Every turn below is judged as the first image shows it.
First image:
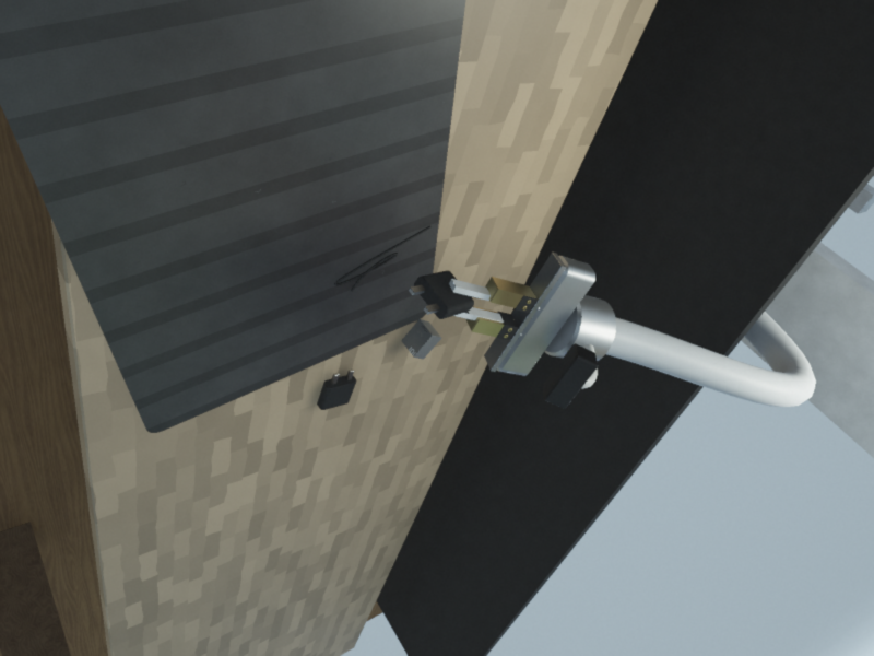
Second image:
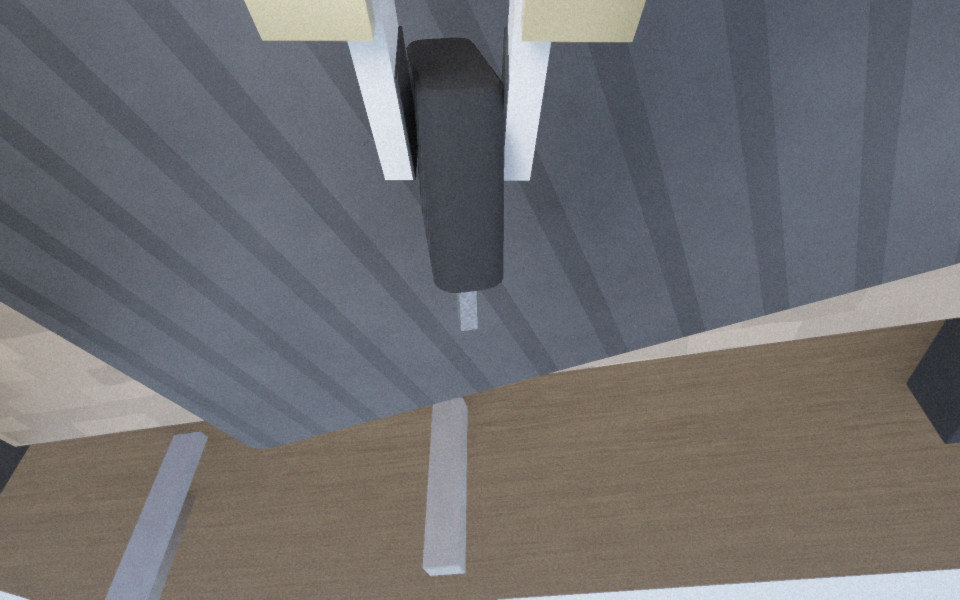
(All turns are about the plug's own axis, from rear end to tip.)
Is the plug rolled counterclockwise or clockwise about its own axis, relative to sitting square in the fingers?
Clockwise
